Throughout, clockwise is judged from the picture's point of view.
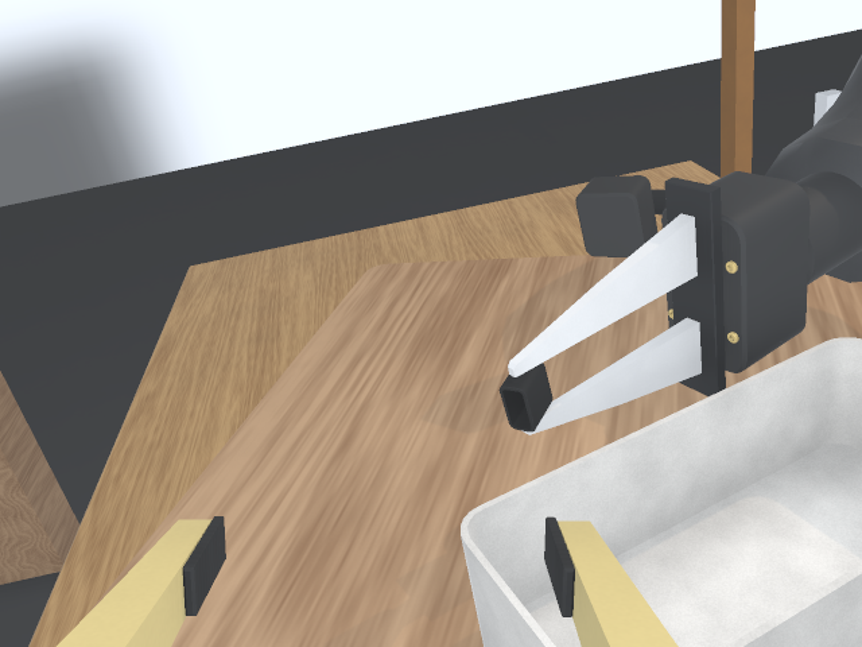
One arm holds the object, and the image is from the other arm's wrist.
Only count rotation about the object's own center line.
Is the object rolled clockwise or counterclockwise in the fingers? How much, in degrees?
counterclockwise, 1.1 degrees
